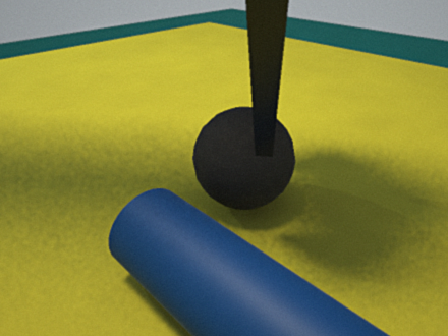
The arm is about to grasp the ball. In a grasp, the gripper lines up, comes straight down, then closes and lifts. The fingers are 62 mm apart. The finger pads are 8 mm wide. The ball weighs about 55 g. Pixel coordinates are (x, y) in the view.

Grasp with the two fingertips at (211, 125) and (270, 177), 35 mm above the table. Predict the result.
It's held firmly, and lifts cleanly.
